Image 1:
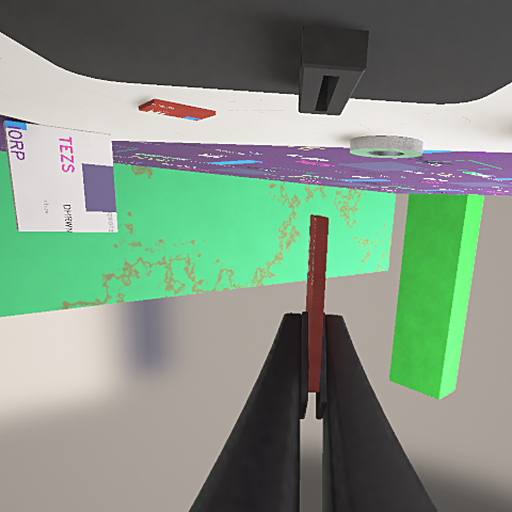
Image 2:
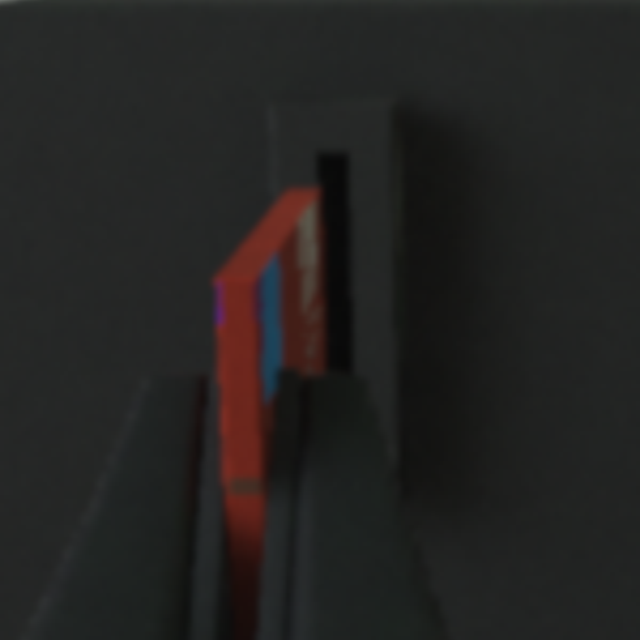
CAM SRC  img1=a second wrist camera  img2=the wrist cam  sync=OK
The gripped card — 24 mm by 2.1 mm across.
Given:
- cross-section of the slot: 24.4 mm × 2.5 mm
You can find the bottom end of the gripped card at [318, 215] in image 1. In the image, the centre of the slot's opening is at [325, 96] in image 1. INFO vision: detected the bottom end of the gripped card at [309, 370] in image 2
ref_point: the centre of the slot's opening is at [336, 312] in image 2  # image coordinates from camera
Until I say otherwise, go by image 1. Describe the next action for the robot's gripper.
It's lined up and straight, so slide it straight in.
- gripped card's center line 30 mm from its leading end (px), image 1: [310, 360]
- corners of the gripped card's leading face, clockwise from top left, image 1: [310, 214], [319, 214], [329, 217], [316, 216]
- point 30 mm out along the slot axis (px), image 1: [316, 261]
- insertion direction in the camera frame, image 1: [0.05, -0.97, -0.26]
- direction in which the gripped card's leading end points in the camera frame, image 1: [0.05, -0.97, -0.25]
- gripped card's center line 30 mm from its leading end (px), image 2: [250, 496]
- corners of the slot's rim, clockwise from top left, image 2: [316, 150], [349, 150], [357, 466], [324, 466]
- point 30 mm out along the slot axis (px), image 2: [294, 404]
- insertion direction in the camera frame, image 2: [0.00, -0.28, 0.96]
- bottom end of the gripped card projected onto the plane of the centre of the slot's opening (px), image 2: [338, 310]
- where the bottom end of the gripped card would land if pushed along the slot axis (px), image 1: [324, 96]
